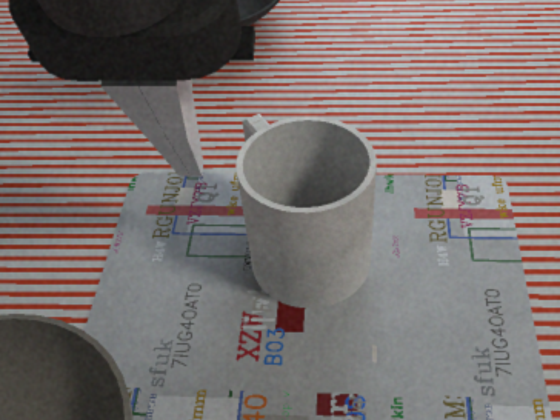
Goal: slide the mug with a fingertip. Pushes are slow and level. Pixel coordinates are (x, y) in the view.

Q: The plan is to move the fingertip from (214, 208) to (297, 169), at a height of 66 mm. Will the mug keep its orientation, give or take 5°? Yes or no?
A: No
